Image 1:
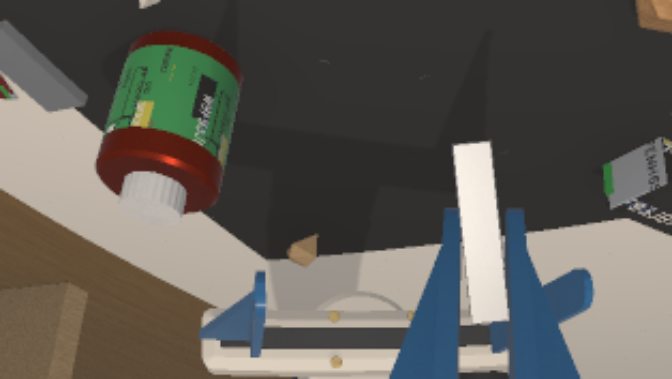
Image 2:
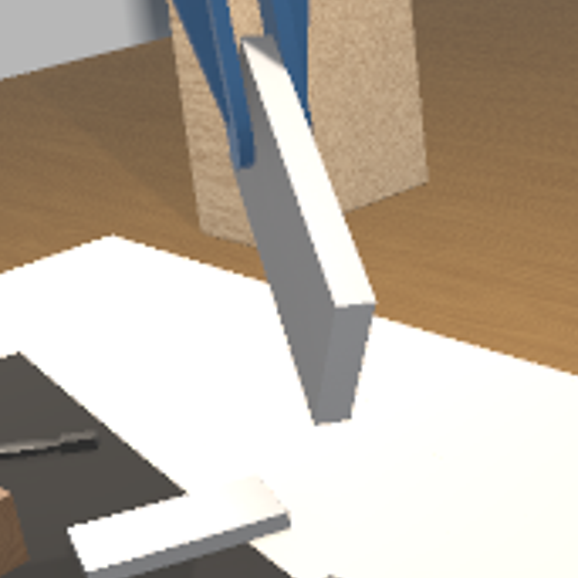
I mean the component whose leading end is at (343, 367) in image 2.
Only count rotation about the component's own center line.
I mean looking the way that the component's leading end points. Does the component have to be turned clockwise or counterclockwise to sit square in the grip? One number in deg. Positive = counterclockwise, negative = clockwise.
-7
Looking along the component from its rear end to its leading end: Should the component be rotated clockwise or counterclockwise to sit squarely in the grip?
Clockwise
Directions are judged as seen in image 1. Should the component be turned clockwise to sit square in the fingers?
Yes
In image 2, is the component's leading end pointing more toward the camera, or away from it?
Toward
